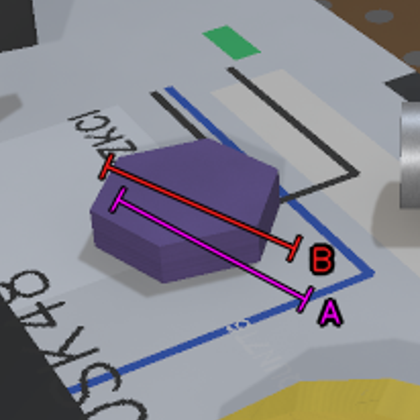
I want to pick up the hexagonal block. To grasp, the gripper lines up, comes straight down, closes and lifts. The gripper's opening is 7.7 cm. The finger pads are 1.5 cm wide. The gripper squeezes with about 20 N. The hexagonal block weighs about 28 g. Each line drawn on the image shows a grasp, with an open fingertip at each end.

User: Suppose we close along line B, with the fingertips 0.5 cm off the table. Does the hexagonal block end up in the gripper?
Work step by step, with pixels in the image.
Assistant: Open fingertips: [106, 166] and [294, 248]
Way in: clear.
The fingers overlap it by 0.9 cm from their tips.
Width at the pads: 5.8 cm
Once gripped, the pads press on it head-on.
Weight: about 28 g
Center of mass: [187, 207], 0.4 cm horizontally from the middle of where it's gripped
The pads can hold that.
Answer: Yes.
